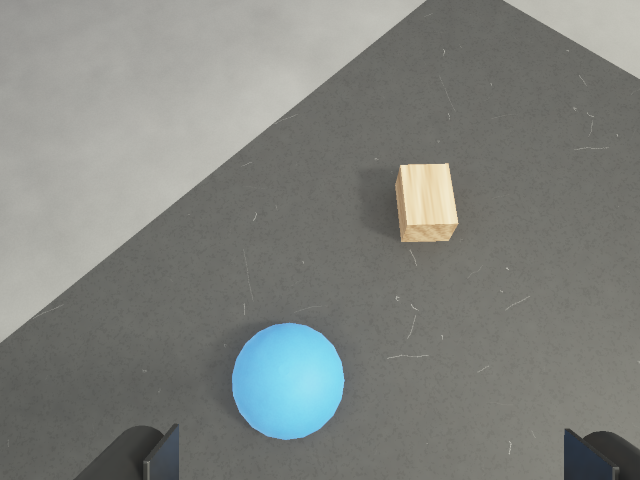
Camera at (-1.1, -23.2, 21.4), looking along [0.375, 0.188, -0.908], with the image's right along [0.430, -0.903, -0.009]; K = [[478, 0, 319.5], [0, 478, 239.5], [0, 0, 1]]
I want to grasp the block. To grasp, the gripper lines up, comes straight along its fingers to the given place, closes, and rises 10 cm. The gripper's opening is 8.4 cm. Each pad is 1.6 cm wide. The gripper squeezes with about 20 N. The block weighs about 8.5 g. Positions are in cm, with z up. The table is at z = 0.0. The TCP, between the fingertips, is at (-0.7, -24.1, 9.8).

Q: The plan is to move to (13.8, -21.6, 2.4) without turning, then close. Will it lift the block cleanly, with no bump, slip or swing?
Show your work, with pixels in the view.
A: Open fingertips: (339, 138) and (513, 139)
Their height above the table: 2.4 cm
Way in: clear.
Between the pads: nothing. They close 0.4 cm to the side of it.
Answer: No

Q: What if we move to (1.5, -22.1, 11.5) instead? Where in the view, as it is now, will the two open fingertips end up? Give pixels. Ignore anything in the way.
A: (133, 315) and (529, 319)

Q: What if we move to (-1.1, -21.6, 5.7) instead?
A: (139, 434) and (415, 437)

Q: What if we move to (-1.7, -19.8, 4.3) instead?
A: (99, 429) and (351, 432)

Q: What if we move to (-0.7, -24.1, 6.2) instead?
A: (213, 460) and (505, 464)

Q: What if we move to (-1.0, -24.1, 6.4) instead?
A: (206, 472) and (504, 476)

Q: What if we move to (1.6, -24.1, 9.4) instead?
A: (234, 366) and (578, 370)
